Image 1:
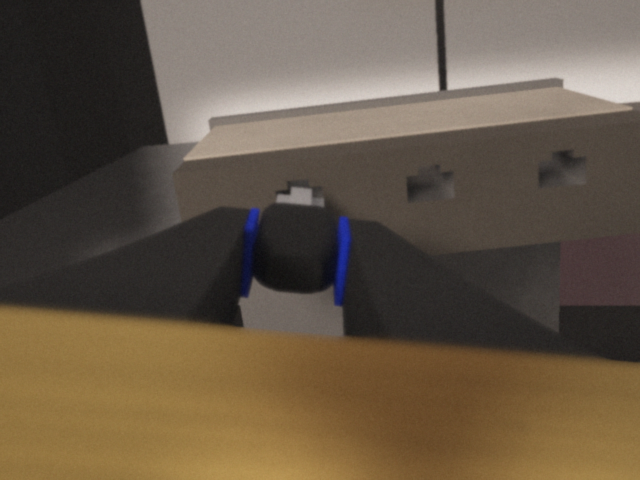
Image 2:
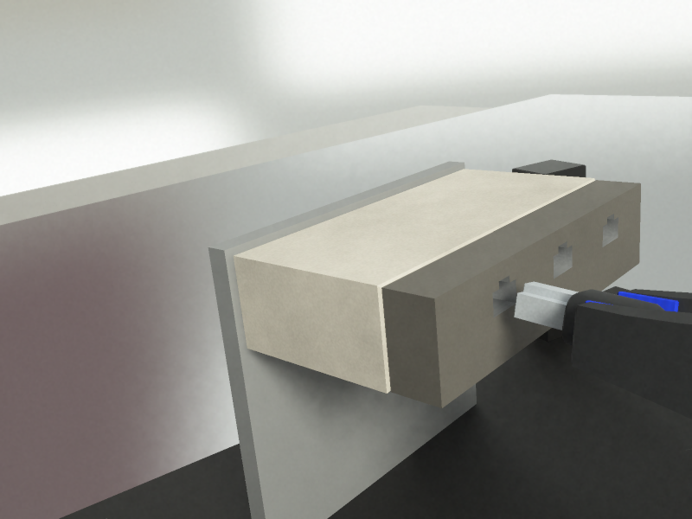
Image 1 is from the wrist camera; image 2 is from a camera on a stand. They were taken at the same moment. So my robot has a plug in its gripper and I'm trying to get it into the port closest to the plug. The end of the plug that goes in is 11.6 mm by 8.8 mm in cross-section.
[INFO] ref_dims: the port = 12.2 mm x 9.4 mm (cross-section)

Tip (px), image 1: (299, 208)
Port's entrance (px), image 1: (300, 201)
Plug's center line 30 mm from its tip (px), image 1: (295, 257)
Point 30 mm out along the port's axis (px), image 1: (296, 239)
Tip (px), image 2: (525, 302)
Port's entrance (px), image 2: (504, 298)
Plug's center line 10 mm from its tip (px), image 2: (559, 310)
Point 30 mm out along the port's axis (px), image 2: (610, 318)
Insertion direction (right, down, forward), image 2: [-0.74, -0.14, 0.66]
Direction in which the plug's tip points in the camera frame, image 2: [-0.74, -0.19, 0.64]
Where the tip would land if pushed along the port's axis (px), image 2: (504, 298)
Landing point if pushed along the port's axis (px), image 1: (300, 201)
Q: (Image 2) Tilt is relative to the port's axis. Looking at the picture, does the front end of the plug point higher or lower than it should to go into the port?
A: higher
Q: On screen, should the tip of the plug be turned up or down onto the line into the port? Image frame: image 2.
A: down
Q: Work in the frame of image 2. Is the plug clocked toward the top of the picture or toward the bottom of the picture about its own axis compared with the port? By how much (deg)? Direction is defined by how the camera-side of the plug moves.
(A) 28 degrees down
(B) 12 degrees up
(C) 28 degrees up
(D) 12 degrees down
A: B
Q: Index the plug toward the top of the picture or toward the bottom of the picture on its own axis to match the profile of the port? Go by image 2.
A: Down
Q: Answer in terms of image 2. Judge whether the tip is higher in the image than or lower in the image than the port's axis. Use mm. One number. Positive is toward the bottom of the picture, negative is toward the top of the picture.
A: 0.0
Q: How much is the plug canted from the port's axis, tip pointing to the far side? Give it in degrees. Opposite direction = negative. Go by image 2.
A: -1
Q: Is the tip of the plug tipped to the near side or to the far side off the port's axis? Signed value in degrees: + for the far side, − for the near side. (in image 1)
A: -3
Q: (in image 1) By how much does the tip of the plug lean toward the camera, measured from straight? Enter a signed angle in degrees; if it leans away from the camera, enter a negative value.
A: 3°
